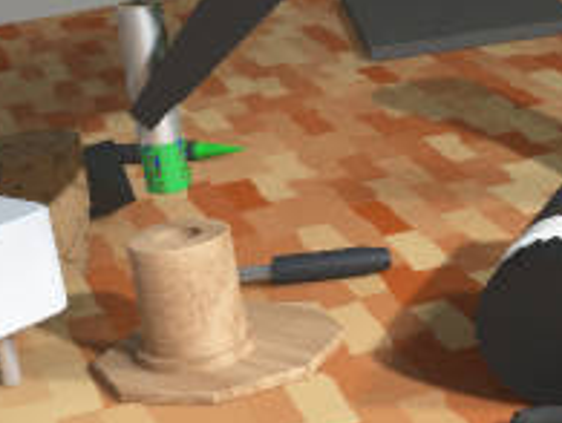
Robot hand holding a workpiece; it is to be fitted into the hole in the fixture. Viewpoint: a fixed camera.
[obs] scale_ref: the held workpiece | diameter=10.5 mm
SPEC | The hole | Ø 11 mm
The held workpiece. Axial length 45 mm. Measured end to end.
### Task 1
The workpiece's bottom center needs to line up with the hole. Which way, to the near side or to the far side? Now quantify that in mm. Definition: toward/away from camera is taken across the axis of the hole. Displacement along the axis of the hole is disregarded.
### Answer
Unclear from this view: somewhere between 8 mm to the near side and 2 mm to the far side. I'd look again from closer, or from another side.
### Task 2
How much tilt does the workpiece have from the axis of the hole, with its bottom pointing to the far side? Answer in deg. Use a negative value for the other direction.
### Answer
0
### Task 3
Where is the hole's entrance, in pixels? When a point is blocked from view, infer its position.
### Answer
(177, 234)
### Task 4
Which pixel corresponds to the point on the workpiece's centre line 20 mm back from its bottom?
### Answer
(155, 105)
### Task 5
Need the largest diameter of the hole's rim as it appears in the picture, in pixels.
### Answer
48
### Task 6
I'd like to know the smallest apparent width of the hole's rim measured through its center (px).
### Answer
14
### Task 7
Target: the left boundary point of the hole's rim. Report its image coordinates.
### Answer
(154, 238)
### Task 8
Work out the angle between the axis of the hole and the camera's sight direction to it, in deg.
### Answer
73
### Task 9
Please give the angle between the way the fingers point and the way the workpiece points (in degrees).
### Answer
47
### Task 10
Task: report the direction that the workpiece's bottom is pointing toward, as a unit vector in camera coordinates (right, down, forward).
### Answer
[0.11, 0.94, 0.33]
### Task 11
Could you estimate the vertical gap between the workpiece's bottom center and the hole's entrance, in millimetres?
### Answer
11
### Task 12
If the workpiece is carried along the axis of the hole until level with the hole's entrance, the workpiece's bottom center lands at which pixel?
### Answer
(178, 234)
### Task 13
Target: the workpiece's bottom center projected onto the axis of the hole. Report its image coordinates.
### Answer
(169, 188)
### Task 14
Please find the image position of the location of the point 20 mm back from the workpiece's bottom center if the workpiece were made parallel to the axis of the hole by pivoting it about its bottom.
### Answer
(154, 105)
